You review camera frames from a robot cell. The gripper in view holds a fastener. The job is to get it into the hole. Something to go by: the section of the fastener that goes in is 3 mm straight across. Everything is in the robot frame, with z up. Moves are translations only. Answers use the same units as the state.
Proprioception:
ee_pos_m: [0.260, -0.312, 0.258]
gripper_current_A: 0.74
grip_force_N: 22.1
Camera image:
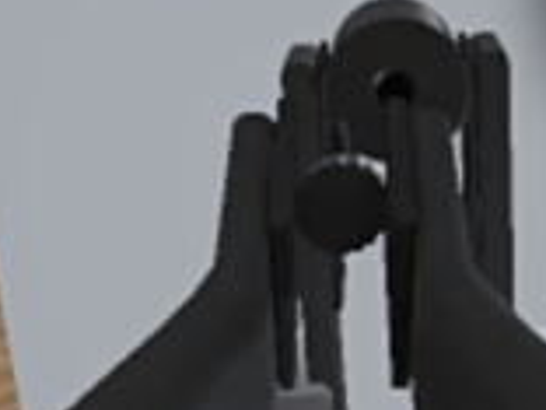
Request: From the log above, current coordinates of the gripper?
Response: [0.260, -0.312, 0.258]
